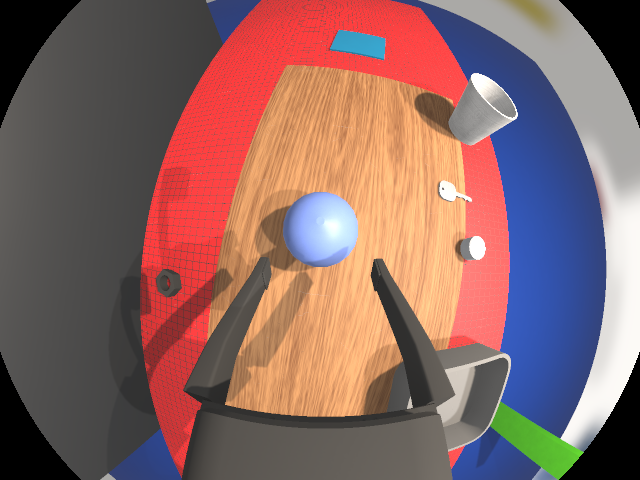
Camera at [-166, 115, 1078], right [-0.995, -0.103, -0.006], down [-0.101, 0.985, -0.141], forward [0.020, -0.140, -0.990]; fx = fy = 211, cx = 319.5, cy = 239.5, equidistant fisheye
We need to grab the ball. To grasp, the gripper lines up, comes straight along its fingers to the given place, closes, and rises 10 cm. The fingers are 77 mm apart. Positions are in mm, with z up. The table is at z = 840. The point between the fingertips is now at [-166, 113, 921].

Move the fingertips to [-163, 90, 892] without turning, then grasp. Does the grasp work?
No

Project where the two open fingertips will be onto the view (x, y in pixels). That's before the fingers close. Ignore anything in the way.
[277, 241] and [362, 242]

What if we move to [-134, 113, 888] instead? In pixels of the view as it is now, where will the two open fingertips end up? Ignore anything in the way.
[246, 262] and [328, 264]

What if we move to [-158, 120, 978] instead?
[227, 276] and [382, 280]

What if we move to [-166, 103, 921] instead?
[272, 252] and [373, 254]

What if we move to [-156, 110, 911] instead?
[261, 261] and [356, 262]

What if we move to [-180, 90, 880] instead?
[297, 244] and [377, 245]

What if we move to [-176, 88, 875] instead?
[294, 242] and [372, 243]

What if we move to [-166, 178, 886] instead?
[273, 334] and [355, 336]

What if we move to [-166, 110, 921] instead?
[271, 261] and [372, 263]
